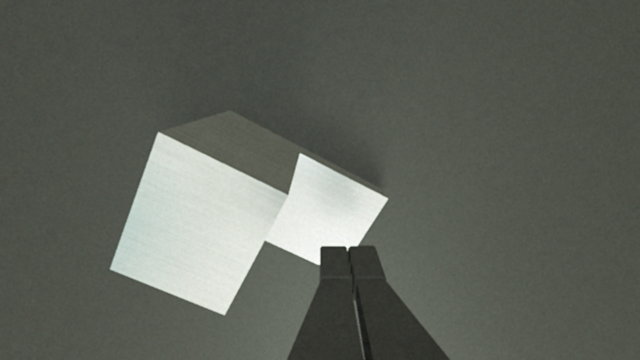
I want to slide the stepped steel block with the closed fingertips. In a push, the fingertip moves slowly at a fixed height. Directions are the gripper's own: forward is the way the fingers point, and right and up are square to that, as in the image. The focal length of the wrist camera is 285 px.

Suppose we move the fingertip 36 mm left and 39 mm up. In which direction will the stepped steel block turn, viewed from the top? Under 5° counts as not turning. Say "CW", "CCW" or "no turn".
CCW
